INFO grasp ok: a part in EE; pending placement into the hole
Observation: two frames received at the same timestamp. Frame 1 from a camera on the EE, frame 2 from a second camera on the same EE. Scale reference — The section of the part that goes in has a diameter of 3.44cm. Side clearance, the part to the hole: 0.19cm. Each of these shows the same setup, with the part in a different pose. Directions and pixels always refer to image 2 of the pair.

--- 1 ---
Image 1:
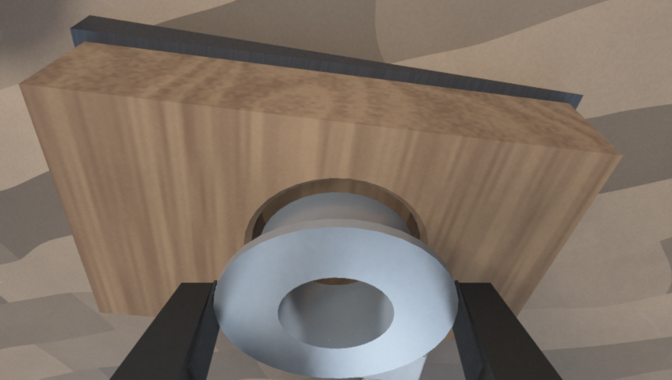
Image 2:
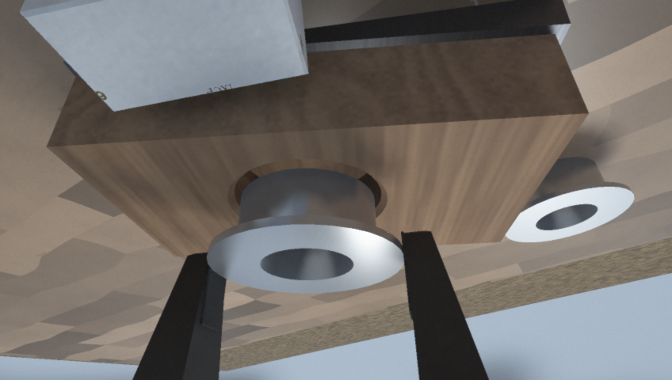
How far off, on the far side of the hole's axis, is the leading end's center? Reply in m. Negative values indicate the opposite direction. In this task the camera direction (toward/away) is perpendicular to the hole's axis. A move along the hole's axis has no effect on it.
0.000
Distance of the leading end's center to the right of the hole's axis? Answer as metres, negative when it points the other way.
0.000
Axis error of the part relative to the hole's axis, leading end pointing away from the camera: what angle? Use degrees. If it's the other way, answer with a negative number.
0
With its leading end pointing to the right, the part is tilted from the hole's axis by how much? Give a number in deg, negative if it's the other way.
0
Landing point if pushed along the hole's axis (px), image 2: (308, 203)
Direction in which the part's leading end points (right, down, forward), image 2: [-0.02, -0.86, 0.50]
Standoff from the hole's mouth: 0.000 m

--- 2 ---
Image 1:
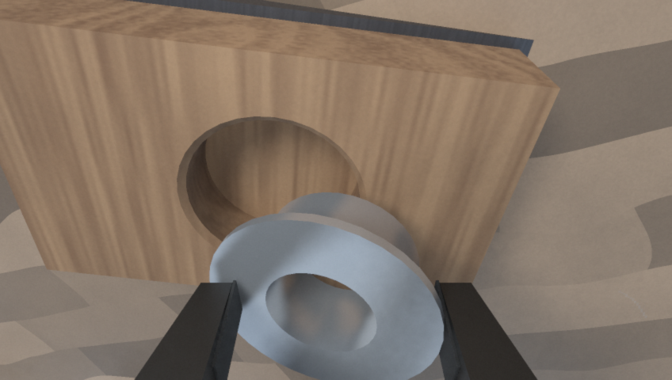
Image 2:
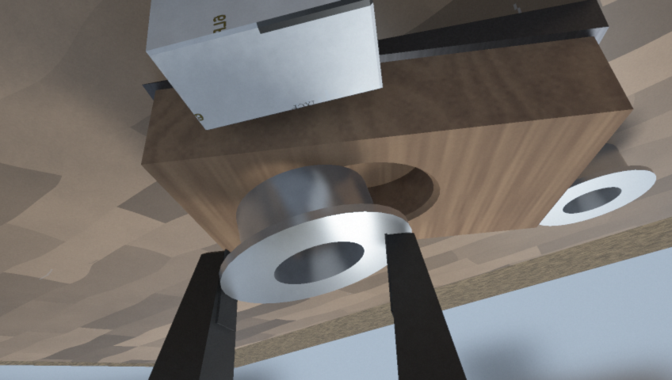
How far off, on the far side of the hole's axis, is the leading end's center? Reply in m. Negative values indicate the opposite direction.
-0.008
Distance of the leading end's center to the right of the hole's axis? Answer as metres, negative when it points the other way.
-0.017
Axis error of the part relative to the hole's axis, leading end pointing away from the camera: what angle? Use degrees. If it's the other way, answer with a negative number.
2
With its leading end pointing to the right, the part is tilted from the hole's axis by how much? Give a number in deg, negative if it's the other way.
-13
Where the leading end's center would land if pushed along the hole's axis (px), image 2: (302, 192)
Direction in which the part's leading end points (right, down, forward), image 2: [-0.28, -0.82, 0.50]
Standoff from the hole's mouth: 0.004 m

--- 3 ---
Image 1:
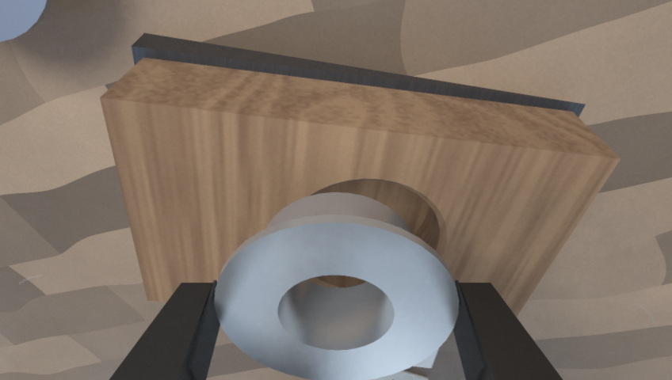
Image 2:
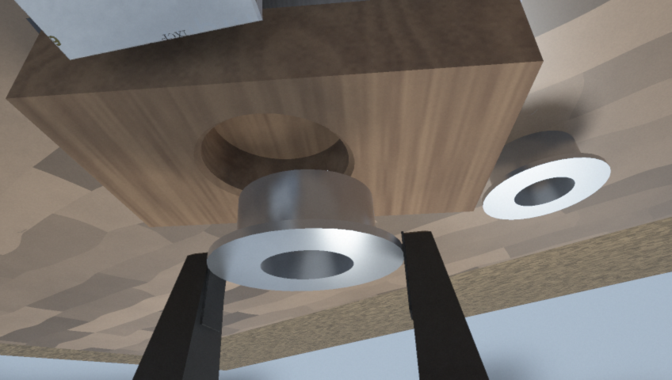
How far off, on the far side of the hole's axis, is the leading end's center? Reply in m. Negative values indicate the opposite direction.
0.004
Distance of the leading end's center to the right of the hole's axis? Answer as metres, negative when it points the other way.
0.008
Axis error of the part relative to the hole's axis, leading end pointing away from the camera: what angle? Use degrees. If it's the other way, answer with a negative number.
-2
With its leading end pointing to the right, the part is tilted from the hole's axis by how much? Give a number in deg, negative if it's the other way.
-2
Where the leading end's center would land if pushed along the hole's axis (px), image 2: (307, 174)
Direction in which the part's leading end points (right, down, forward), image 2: [-0.05, -0.88, 0.47]
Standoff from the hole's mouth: 0.009 m

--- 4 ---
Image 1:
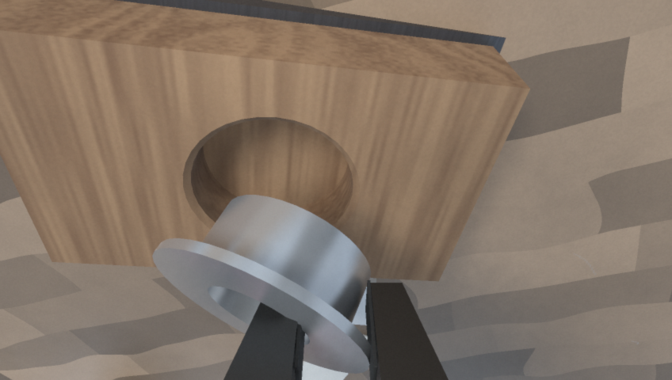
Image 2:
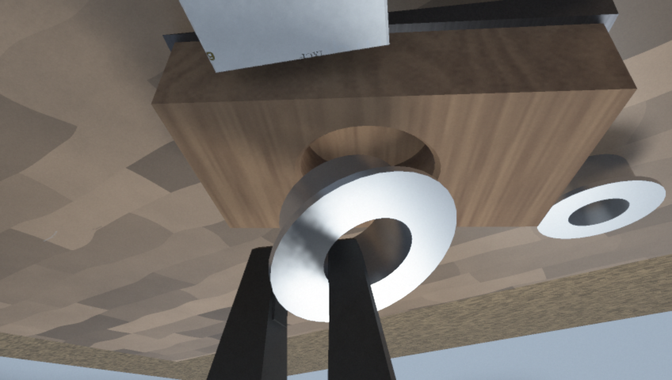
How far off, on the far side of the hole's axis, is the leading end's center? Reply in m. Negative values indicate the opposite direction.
-0.003
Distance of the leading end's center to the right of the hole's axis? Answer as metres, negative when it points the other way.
-0.006
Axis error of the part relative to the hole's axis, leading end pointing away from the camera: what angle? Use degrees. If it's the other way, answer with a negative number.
19
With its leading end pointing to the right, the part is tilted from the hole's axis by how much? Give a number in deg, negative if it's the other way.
-23
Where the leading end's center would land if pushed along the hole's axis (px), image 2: (344, 168)
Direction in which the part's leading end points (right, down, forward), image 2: [-0.35, -0.58, 0.74]
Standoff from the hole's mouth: 0.014 m
